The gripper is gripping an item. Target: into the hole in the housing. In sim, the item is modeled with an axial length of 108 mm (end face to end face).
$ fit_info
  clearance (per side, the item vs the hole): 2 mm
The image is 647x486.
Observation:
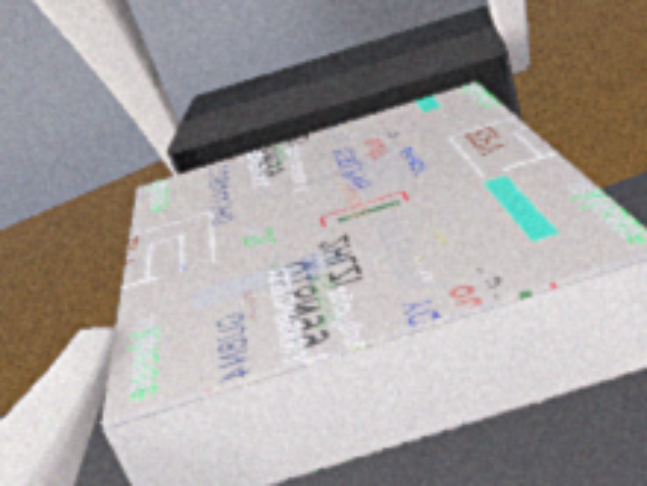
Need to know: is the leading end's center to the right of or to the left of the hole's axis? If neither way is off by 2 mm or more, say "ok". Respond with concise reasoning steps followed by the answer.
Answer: Leading end at (318, 173), hole at (346, 148)
Gap along the axis ≈ 18.2 mm
Pushed straight in, it lands at (320, 148)
Its miss has a component of 25.4 px left
Scale that way ≈ 3.61 px/mm
Offset = 25.4 / 3.61 = 7.0 mm
Answer: Left
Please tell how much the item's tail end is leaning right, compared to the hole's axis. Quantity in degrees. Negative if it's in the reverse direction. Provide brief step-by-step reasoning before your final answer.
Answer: Leading end at (318, 173)
50 mm back along its center line: (346, 248)
If it were straight, that would be at (308, 261)
The difference has a component of 36.8 px right
At about 4.69 px/mm, that's 36.8 / 4.69 = 7.8 mm
Its tail end leans asin(7.8 / 50) = 9° that way, so its leading end points left
Answer: 9
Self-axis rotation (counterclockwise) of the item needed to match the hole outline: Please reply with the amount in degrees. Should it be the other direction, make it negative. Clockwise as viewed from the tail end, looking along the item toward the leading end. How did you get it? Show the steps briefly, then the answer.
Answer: Across its leading end, its midline runs from (154, 224) to (482, 122)
Matched to the hole, that would run from (156, 230) to (480, 115)
So it's rolled about 2° clockwise
Answer: 2
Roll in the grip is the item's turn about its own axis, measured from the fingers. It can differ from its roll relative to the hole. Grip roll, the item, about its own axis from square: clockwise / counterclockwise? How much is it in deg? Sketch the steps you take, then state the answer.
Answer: Across its leading end, its midline runs from (154, 224) to (482, 122)
Square in the fingers, that would run from (143, 187) to (484, 159)
So it's rolled about 13° counterclockwise
Answer: 13 degrees counterclockwise
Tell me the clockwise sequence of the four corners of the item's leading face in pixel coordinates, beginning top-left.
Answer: (139, 189), (475, 84), (488, 157), (168, 257)
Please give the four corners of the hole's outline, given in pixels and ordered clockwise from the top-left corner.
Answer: (171, 154), (503, 54), (522, 143), (206, 233)
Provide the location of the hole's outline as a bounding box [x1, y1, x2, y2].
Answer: [171, 54, 522, 233]
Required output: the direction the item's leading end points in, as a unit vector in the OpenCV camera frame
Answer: [-0.16, -0.50, 0.85]
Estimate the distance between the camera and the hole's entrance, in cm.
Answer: 25.5 cm
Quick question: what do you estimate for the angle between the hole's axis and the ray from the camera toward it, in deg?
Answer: 20
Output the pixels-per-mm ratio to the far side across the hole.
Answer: 3.5
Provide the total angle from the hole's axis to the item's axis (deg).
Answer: 10
